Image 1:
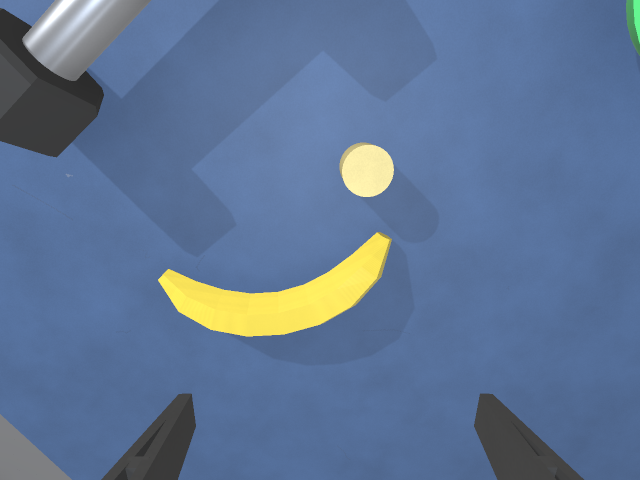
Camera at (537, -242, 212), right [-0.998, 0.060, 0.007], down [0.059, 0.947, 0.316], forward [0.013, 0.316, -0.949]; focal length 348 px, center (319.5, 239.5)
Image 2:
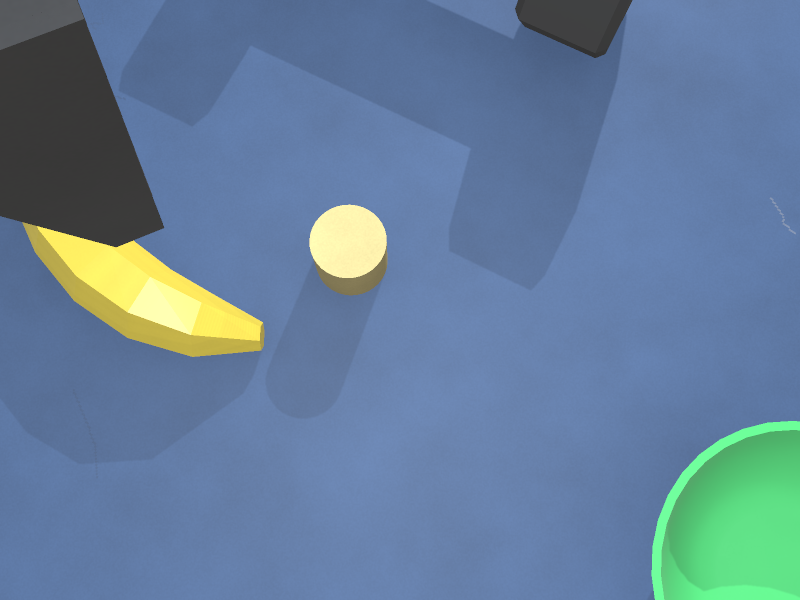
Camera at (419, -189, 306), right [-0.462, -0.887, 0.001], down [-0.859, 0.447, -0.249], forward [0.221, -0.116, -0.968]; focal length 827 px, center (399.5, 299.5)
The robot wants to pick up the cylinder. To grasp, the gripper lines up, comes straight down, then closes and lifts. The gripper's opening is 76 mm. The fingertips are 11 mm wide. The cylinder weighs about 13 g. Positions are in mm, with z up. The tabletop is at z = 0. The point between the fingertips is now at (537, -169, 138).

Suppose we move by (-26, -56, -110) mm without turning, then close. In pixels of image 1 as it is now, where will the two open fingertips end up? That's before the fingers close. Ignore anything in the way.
(296, 155) and (443, 156)

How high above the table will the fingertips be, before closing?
28 mm

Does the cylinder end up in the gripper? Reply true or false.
false
